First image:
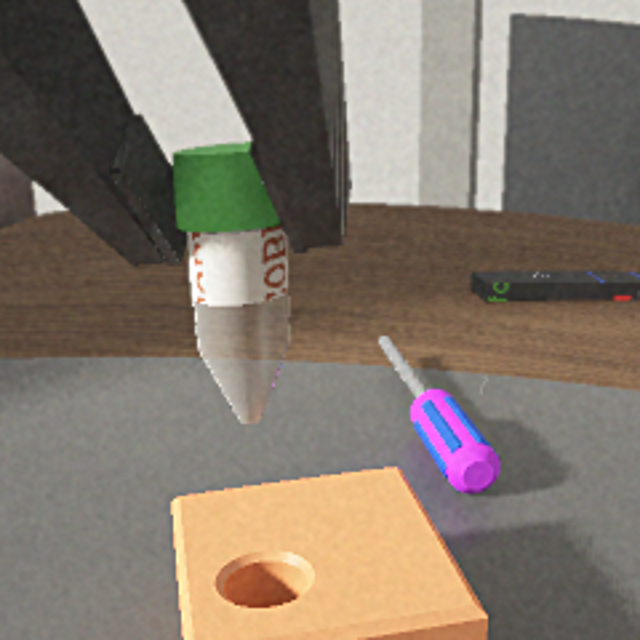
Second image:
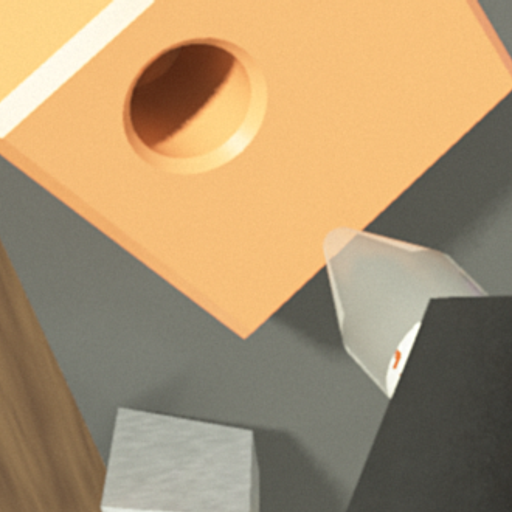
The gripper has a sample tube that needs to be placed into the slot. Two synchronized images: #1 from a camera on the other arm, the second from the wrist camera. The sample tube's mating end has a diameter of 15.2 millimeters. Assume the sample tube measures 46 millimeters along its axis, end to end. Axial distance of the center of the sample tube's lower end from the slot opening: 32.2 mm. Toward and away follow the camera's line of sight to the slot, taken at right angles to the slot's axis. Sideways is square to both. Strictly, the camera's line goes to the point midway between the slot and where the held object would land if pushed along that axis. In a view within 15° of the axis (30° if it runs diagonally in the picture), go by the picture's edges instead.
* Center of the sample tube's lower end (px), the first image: [250, 419]
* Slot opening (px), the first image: [264, 578]
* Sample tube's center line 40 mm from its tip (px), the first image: [234, 186]
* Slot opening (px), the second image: [197, 108]
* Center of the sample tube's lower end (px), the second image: [338, 241]
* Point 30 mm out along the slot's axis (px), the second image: [320, 235]
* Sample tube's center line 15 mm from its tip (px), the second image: [410, 315]
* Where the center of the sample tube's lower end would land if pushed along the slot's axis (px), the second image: [205, 103]
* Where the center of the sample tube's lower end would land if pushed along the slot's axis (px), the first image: [265, 574]
